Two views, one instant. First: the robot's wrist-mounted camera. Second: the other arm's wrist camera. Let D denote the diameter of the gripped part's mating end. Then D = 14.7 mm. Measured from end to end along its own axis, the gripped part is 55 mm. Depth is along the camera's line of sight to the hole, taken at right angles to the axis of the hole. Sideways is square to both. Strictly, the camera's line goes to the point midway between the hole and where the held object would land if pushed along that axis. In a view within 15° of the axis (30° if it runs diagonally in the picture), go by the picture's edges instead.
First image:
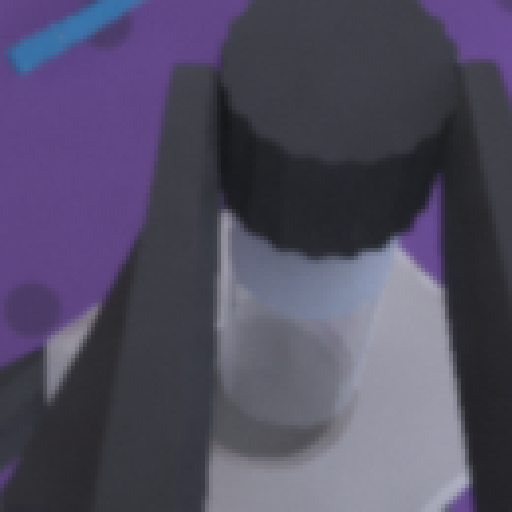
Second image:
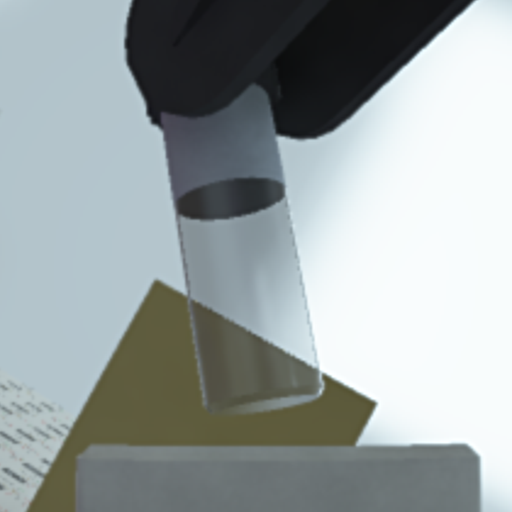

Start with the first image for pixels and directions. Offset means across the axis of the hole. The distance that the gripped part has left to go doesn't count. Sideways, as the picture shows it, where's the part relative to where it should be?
Too far right

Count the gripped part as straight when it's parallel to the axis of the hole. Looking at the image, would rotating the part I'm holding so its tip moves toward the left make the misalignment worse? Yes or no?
No

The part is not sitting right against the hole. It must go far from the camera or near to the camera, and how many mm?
Near to the camera, by 0.9 mm.

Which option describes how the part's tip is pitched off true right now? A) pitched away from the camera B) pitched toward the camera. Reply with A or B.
B
